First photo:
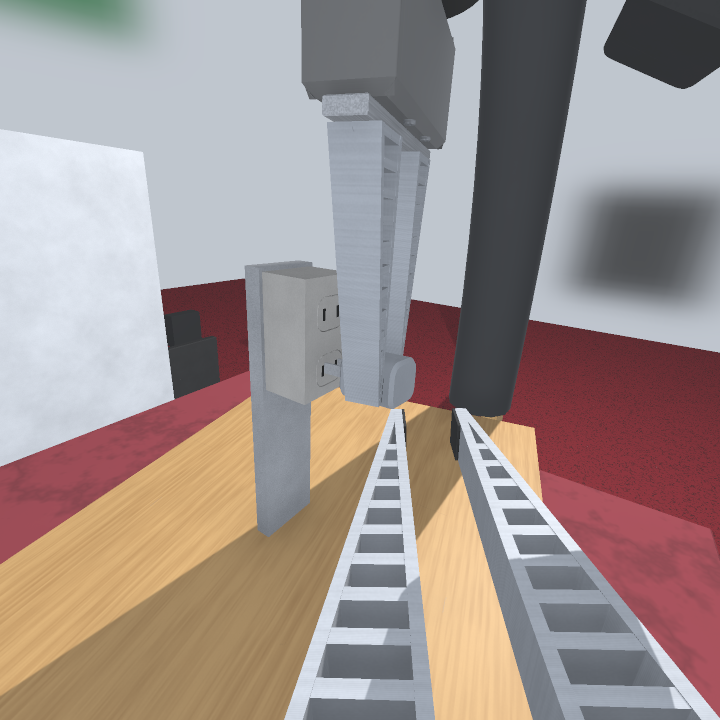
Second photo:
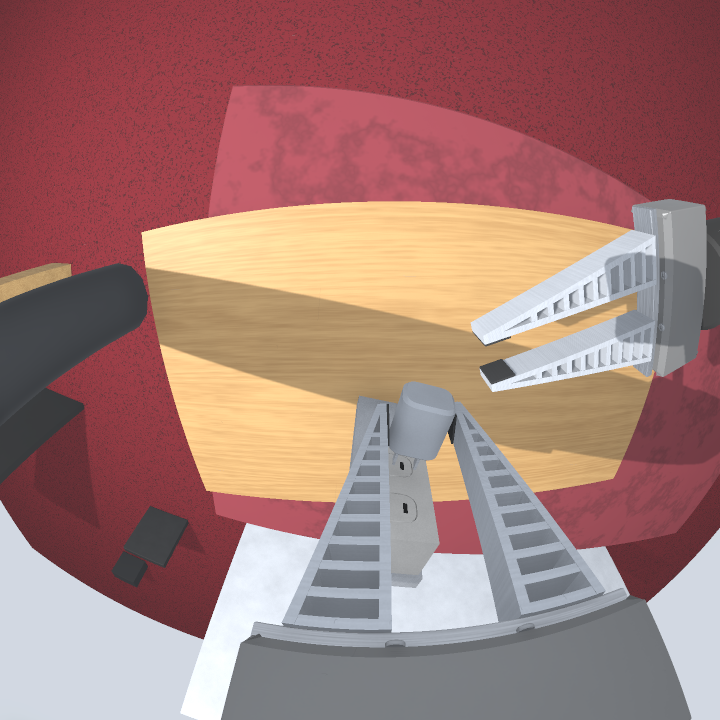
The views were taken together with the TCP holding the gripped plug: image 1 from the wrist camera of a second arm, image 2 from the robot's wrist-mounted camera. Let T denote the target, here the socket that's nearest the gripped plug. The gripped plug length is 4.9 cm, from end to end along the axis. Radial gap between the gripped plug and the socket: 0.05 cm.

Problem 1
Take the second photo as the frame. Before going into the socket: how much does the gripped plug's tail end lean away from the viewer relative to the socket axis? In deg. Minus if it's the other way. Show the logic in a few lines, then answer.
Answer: If it were straight, the gripped plug would be seen about 52° from end-on
It's seen about 49° from end-on
Its tail end leans 52 - 49 = 3° toward the viewer, so its tip points away from the viewer
Answer: -3
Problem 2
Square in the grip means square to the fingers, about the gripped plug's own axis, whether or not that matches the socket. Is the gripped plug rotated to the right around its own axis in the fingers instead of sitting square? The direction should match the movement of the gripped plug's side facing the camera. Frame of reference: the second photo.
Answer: no
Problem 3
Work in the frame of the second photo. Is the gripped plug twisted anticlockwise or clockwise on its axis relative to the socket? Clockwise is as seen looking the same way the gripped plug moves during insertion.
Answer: clockwise
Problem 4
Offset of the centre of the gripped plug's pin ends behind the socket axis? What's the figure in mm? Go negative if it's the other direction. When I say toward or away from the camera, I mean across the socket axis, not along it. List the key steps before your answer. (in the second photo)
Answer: The second photo: tip at (403, 464), socket at (391, 464)
The first photo: tip at (331, 365), socket at (329, 368)
Let g be the gap along the axis, d the offset away from the second photo's camera, and s the offset to the right in the second photo
s ≈ 6.8 mm
In the second photo it looks 2.3 mm out along the axis: 0.78 g + 0.62 d - 0.01 s = 2.3
In the first photo it looks -1.8 mm across the axis (down is positive): 0.98 d + 0.2 s = -1.8
Solving: g = 5.6 mm, d = -3.2 mm
Answer: -3.2
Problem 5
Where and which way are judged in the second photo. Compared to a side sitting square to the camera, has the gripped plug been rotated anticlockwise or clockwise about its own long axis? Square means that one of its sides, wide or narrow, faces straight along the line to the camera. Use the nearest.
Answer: anticlockwise
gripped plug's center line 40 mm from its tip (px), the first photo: (390, 379)
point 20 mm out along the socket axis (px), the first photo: (356, 376)
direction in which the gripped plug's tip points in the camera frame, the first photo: [-0.83, -0.19, 0.52]
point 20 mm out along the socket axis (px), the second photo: (400, 438)
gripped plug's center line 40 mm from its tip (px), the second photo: (425, 409)
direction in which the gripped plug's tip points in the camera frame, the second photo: [-0.21, 0.87, 0.44]
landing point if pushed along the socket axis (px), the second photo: (401, 470)
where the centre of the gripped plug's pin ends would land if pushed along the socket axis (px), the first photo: (323, 363)
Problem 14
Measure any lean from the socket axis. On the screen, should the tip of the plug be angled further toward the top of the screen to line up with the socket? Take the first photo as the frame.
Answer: Yes
